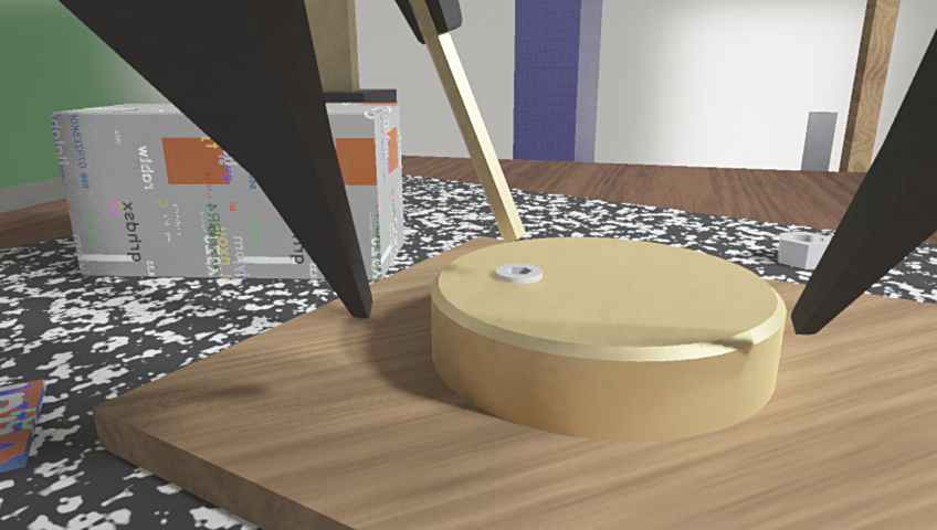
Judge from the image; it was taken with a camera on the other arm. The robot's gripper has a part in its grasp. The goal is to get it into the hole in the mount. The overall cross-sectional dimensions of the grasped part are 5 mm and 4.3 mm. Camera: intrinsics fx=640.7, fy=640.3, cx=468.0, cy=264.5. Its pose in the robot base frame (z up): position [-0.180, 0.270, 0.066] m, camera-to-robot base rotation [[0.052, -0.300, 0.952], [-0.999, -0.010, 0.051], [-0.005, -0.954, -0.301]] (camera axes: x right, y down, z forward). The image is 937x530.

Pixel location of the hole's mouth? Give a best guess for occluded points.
[518, 270]

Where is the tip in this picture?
[514, 238]

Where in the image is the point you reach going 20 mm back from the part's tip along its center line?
[478, 144]

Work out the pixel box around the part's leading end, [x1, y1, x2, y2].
[504, 233, 525, 243]

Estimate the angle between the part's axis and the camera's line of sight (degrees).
78

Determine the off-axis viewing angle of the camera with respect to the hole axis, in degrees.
72

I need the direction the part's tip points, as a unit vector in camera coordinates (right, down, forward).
[0.37, 0.90, 0.22]

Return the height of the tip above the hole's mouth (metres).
0.0074

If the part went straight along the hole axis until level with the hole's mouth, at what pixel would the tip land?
[514, 272]

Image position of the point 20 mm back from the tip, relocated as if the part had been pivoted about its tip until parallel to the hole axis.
[516, 137]

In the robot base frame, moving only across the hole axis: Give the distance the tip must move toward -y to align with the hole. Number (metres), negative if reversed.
0.0010

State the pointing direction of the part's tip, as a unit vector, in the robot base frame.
[-0.04, -0.37, -0.93]

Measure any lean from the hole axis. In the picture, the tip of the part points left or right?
right

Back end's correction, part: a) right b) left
a

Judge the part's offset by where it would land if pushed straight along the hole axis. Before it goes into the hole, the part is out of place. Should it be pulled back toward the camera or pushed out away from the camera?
Pushed out

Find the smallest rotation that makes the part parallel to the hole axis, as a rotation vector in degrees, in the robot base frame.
[22, -2, 0]

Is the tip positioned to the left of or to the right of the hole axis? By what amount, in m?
0.0010 m left

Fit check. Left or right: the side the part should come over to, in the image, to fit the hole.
Right

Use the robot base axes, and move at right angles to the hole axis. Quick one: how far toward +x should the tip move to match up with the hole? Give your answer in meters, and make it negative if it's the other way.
0.0016

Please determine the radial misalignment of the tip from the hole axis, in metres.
0.0018
